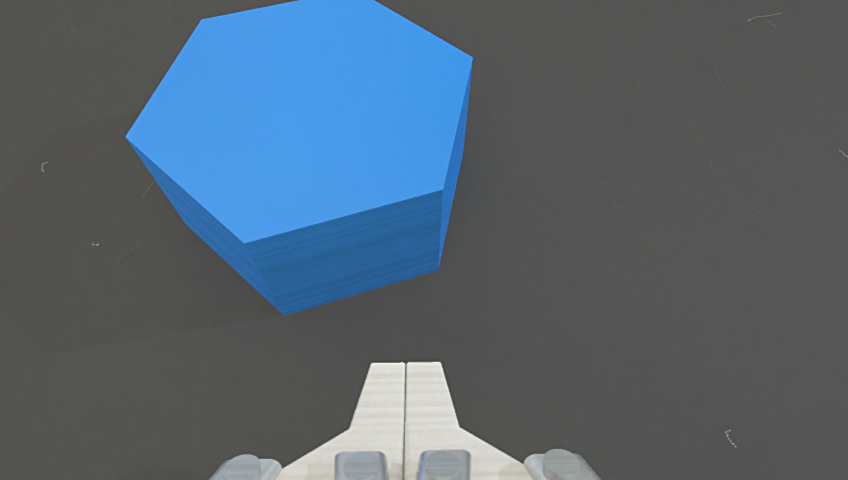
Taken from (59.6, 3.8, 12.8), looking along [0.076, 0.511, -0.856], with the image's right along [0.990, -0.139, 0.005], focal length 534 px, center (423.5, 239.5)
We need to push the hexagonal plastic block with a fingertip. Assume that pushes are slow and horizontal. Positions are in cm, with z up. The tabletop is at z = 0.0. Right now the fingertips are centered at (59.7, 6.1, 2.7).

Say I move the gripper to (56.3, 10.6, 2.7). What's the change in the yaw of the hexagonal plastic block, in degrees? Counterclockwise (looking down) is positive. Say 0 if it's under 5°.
-19

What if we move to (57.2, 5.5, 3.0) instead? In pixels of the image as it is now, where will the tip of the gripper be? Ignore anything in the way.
(267, 471)

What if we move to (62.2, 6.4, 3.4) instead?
(548, 372)

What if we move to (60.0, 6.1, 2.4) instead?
(426, 417)
